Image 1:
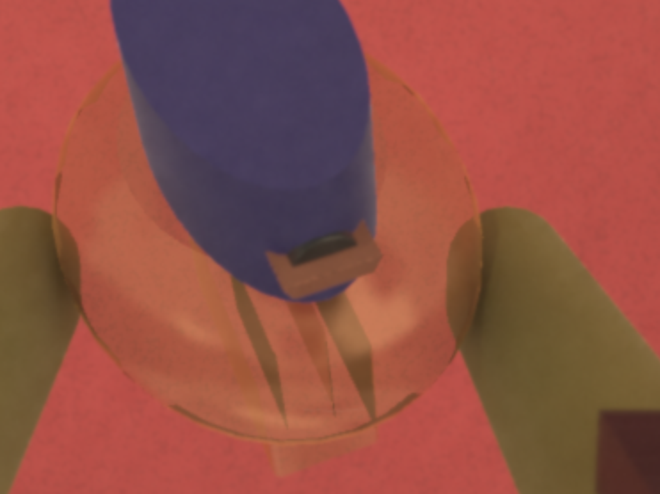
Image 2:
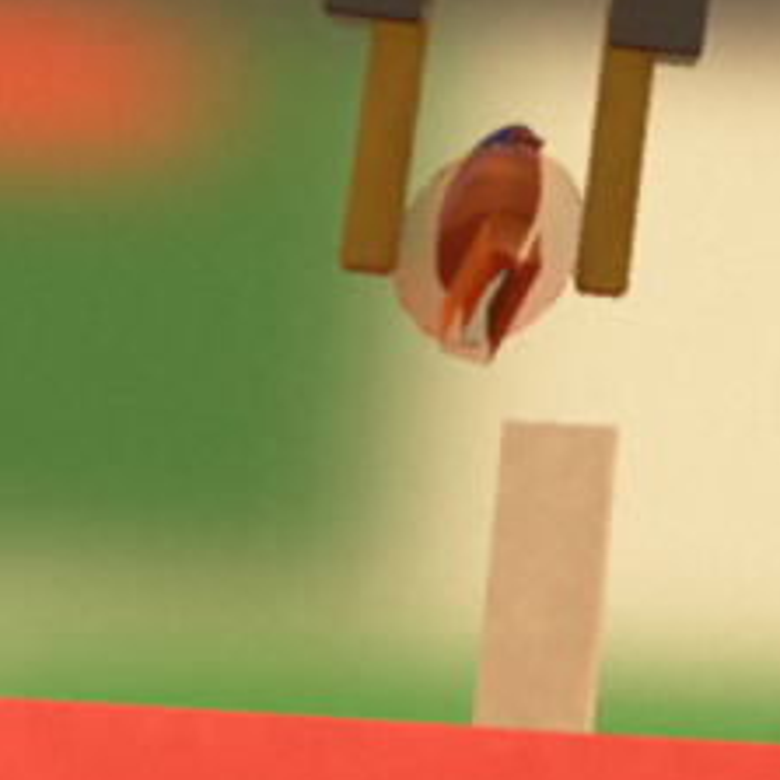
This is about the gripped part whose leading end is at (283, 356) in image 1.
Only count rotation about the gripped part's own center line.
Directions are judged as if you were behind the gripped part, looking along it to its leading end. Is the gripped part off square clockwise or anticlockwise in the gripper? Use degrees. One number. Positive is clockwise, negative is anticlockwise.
-19

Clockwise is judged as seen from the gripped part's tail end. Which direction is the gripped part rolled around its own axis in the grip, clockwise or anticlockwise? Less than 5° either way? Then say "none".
Anticlockwise

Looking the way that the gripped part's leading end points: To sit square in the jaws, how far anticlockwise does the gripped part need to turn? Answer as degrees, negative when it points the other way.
-19
